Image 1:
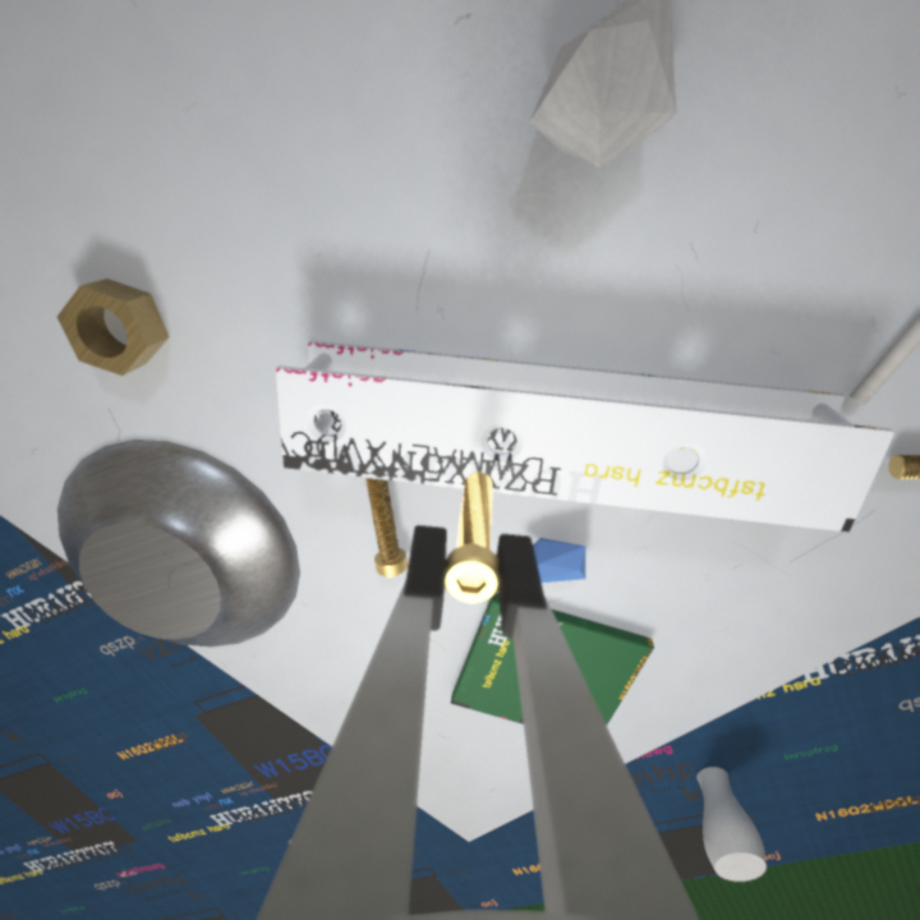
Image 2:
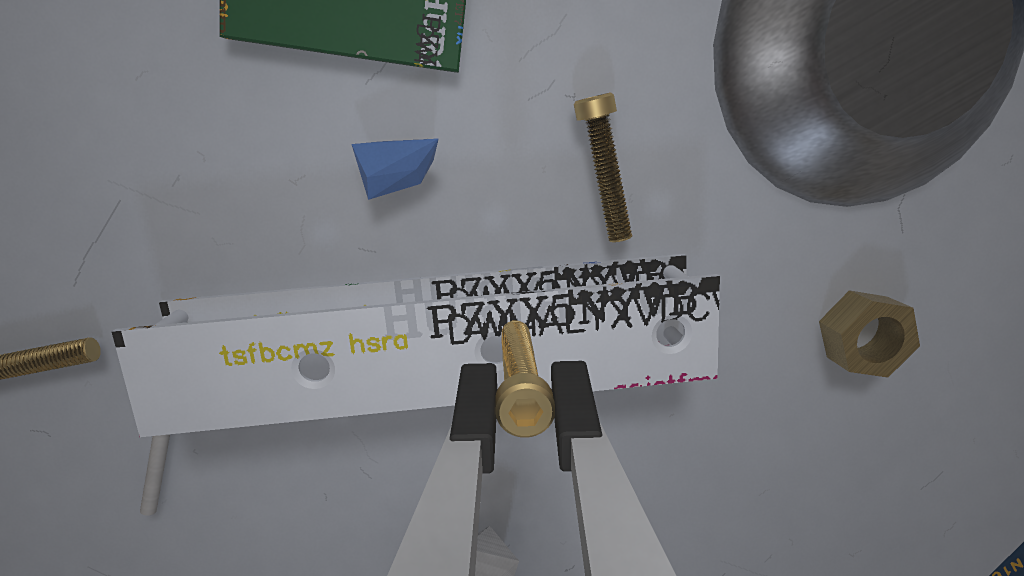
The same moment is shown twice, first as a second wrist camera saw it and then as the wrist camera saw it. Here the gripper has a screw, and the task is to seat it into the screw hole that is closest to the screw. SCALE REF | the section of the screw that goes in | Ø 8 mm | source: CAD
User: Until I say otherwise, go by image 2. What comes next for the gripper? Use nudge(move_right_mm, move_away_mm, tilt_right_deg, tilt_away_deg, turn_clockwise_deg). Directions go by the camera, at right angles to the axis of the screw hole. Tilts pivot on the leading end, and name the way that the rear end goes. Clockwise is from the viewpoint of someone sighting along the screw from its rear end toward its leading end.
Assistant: nudge(-6.5, 8.2, 2, -1, 0)
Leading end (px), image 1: (478, 483)
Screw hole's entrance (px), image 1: (502, 442)
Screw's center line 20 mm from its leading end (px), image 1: (475, 520)
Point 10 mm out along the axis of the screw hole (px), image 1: (500, 458)
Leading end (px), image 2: (515, 333)
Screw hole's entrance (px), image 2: (495, 351)
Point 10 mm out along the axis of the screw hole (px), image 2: (497, 364)
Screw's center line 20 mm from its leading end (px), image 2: (519, 362)
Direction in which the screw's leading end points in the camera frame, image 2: [-0.04, -0.29, 0.96]
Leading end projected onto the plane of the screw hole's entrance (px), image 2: (512, 321)
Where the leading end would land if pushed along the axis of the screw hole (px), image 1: (480, 467)
